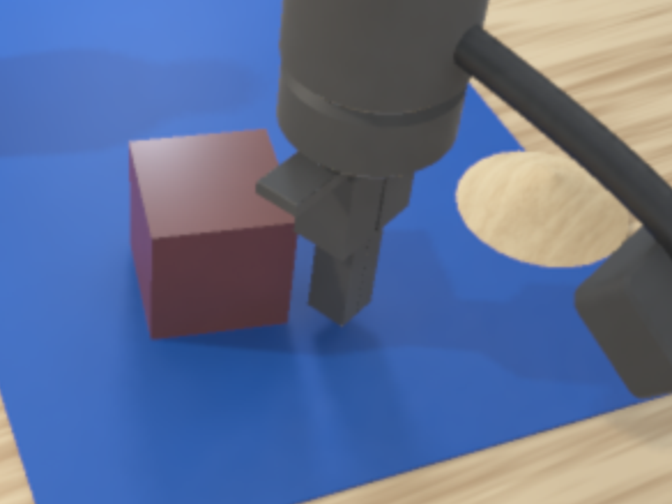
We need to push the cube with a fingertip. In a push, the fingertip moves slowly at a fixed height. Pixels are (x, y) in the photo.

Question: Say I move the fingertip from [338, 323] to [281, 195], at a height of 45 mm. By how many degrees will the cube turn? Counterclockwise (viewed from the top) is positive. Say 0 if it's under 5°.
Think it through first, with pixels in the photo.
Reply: In the photo, it goes mostly up.
The center of mass is at [209, 233]. Projected to the push's height, it's at [210, 198].
The push's line passes right of the center of mass.
Pushing up, right of the center of mass, turns it counterclockwise.
Answer: 34
